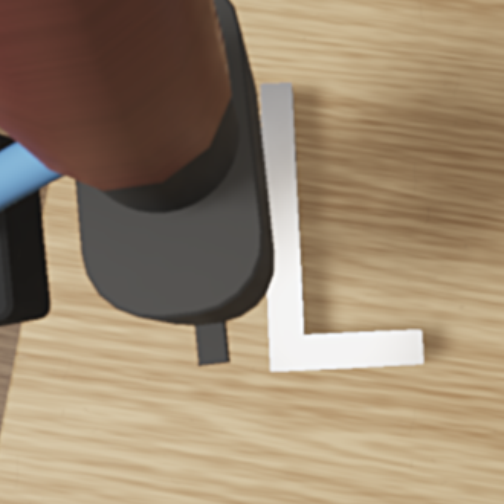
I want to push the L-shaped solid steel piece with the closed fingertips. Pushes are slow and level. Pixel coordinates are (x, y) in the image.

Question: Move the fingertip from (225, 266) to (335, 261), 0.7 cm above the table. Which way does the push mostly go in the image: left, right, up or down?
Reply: right

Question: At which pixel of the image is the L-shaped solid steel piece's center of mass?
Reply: (305, 261)

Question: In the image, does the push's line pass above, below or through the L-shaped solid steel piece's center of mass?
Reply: Through it

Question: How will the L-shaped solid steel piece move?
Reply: It slides along with almost no turn.
